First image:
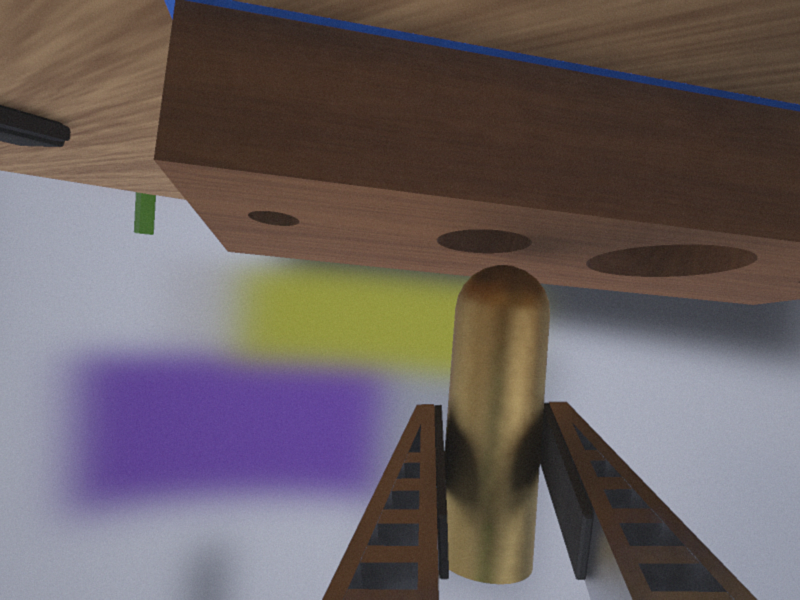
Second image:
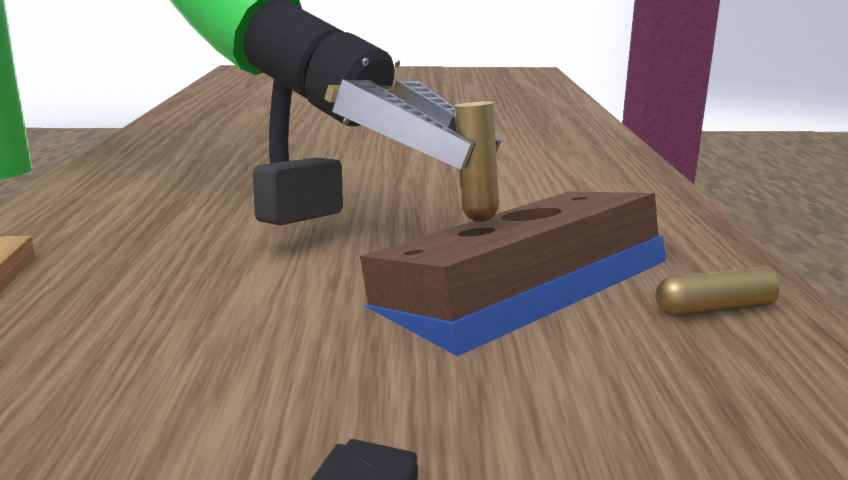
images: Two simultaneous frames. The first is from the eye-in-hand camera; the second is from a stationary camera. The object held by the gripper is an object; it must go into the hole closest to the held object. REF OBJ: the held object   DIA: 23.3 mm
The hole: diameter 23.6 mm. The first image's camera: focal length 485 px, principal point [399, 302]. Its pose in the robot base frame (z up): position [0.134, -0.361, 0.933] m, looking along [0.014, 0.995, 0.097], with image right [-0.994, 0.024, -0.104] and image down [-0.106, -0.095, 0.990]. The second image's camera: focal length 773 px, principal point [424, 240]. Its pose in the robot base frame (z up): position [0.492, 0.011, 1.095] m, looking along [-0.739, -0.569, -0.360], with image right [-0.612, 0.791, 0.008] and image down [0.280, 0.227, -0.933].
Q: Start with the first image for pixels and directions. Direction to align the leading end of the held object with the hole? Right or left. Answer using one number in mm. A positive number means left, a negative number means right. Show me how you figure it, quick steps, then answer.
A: Tip at [505, 266], hole at [483, 242]
Gap along the axis ≈ 5.6 mm
Pushed straight in, it lands at [505, 244]
Its miss has a component of 22.5 px right
Scale that way ≈ 4.03 px/mm
Offset = 22.5 / 4.03 = 5.6 mm
=> 5.6
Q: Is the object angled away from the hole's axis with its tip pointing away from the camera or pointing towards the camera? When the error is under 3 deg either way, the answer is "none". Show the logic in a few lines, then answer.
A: If it were straight, the object would be seen about 78° from end-on
It's seen about 83° from end-on
Its tail end leans 83 - 78 = 5° away from the camera, so its tip points towards the camera
=> towards
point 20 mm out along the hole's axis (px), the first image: [479, 321]
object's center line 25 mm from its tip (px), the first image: [497, 365]
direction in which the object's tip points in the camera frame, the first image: [0.08, -1.00, 0.04]
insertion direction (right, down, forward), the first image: [0.07, -0.99, 0.12]
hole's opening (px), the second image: [476, 231]
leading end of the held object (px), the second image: [481, 221]
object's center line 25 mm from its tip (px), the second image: [478, 181]
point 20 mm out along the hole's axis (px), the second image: [472, 200]
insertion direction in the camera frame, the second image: [0.14, 0.97, 0.20]
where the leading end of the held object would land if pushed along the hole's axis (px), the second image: [482, 229]
